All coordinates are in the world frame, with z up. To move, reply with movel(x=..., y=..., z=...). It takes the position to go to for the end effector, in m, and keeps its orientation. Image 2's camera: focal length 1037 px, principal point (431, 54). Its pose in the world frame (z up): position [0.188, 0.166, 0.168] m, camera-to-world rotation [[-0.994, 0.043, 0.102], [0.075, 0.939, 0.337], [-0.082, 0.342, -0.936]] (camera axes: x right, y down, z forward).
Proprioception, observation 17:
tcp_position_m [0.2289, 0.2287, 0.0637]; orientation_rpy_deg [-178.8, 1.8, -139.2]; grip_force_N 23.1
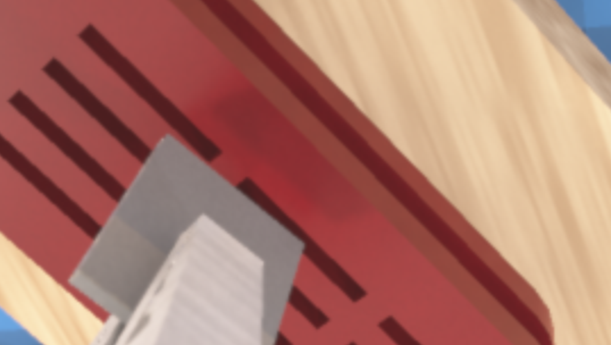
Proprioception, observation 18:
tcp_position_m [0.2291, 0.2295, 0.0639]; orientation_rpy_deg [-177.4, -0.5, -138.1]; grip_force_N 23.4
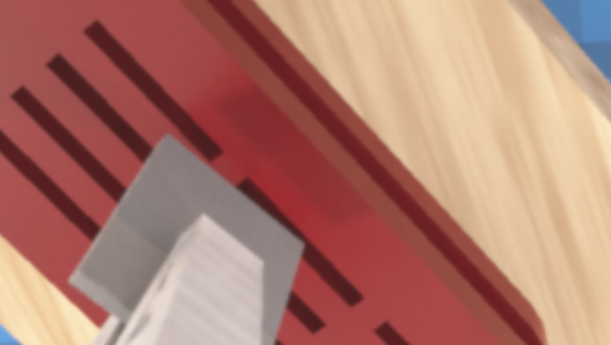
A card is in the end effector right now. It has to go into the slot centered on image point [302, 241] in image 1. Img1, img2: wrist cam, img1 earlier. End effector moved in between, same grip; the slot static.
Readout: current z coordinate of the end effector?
0.0639
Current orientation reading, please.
[-177.4, -0.5, -138.1]
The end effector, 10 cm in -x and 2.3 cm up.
movel(x=0.1291, y=0.2295, z=0.0869)
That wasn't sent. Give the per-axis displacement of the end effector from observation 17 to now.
[0.0002, 0.0008, 0.0002]
